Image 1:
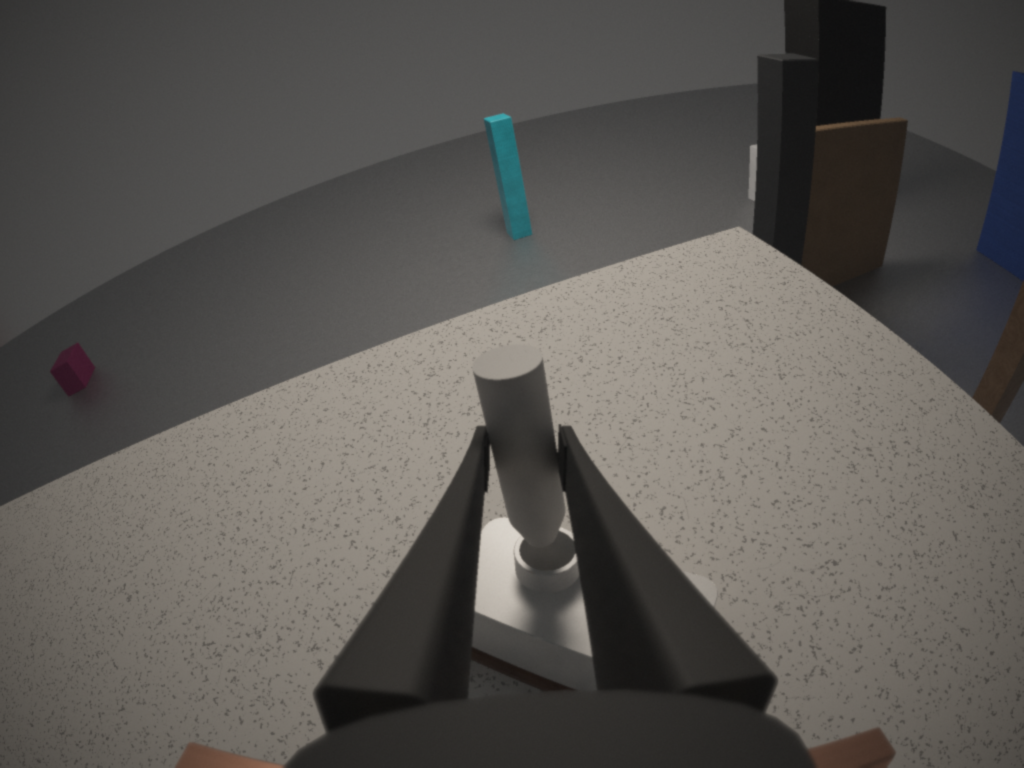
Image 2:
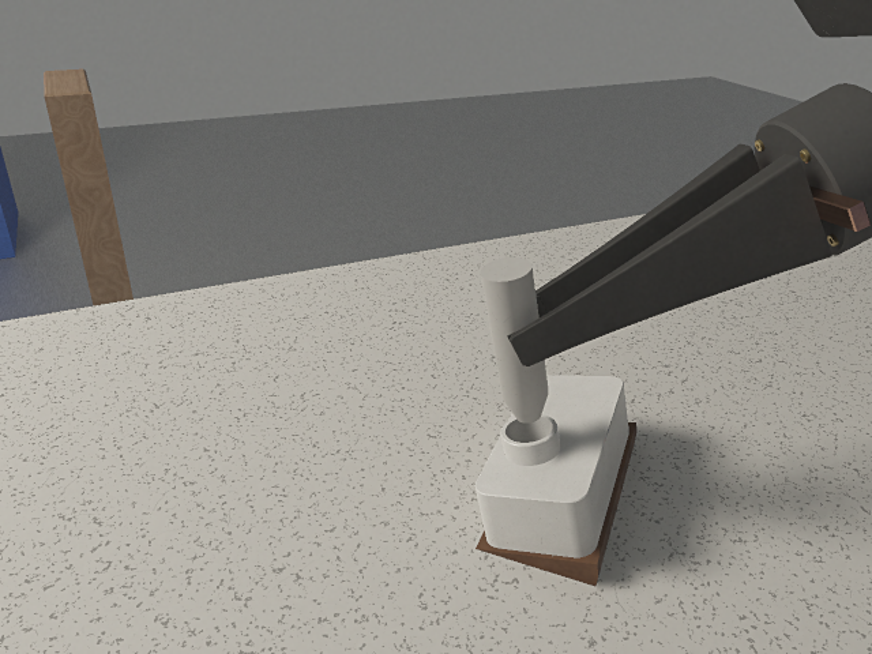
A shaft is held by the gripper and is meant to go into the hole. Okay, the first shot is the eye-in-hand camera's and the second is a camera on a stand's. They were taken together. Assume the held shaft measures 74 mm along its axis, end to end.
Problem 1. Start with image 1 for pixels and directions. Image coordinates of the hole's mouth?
[547, 549]
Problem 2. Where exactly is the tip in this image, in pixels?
[541, 535]
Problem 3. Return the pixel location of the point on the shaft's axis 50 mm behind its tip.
[520, 427]
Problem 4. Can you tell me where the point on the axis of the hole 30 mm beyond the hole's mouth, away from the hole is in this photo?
[545, 491]
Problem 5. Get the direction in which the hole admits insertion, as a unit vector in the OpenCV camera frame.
[0.06, 0.86, 0.50]
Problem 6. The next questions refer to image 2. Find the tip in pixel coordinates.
[528, 415]
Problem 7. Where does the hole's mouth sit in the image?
[528, 428]
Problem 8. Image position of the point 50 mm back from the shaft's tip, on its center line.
[513, 319]
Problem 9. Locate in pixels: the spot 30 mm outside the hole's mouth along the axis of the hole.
[518, 371]
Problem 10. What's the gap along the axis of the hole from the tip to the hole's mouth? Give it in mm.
8.4 mm
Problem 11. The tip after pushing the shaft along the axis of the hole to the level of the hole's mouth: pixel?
[531, 431]
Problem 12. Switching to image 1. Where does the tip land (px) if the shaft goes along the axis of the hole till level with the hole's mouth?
[541, 550]
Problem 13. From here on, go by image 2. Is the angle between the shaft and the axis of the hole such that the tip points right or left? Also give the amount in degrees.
left, 1°
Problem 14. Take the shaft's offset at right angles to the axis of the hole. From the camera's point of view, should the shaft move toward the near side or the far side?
Toward the far side.
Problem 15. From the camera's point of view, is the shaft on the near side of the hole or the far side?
The near side.
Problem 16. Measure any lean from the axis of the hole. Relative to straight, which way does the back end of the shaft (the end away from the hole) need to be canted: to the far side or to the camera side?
Far side
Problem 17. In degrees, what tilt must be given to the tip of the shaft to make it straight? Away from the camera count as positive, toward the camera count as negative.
-6°
